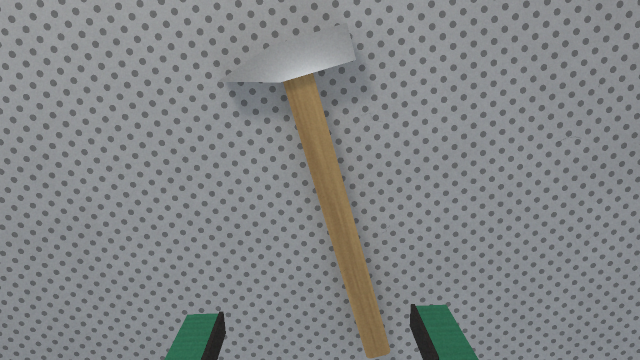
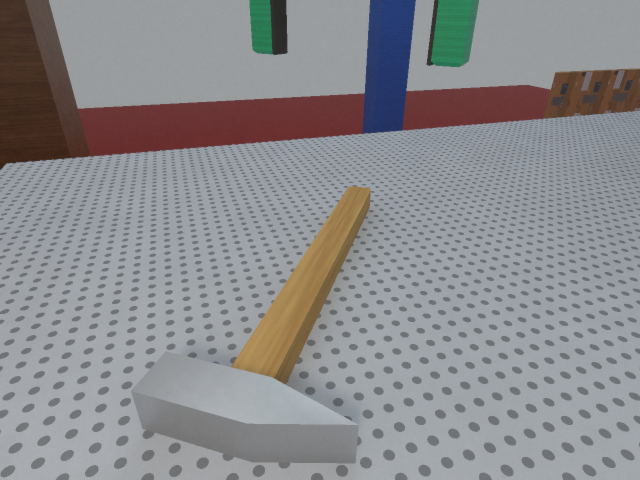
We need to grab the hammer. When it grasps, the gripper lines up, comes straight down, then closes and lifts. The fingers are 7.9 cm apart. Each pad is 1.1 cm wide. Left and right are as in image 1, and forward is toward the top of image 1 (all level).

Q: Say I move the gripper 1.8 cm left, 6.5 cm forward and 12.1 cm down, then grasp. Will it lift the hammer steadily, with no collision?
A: Yes.

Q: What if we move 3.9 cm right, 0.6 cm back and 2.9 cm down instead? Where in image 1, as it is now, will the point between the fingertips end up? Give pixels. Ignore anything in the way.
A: (393, 291)

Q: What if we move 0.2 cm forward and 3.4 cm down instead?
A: (316, 273)

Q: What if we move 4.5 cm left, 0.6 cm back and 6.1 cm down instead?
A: (238, 262)

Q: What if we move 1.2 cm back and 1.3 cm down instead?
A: (317, 321)
